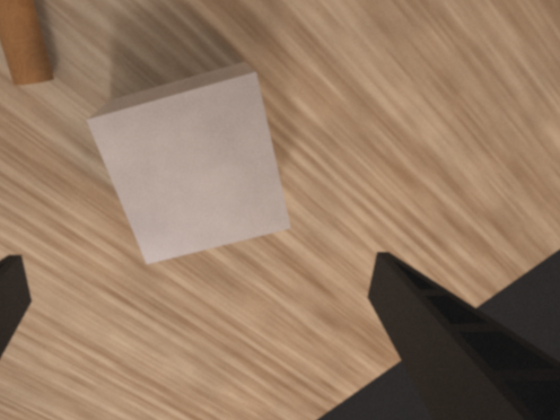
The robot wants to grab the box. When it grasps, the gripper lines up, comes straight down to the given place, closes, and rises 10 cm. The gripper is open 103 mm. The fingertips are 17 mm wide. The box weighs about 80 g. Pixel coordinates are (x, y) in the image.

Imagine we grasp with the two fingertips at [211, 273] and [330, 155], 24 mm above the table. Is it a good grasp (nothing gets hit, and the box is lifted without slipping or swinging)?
No.
